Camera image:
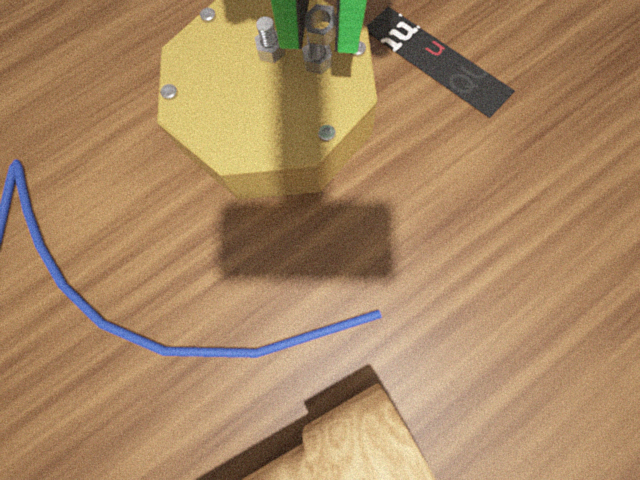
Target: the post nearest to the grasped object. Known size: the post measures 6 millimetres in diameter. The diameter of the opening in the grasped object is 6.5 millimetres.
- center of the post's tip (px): (315, 34)
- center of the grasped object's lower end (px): (322, 31)
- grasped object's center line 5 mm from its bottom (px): (320, 19)
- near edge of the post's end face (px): (316, 41)
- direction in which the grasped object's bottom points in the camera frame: [0.15, 0.11, 0.98]
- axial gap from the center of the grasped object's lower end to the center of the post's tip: 2.9 mm
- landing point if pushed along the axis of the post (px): (323, 38)
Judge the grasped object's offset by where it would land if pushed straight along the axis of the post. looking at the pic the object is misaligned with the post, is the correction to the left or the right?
to the left
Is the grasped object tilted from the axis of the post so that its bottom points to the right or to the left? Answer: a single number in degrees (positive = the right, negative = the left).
6.3
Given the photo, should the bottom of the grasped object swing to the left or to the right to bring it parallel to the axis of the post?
left
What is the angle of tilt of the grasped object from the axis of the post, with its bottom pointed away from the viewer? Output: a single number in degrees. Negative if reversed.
8.7
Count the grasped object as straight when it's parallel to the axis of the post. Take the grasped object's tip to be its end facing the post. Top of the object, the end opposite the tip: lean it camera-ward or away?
Away
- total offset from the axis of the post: 3.1 mm
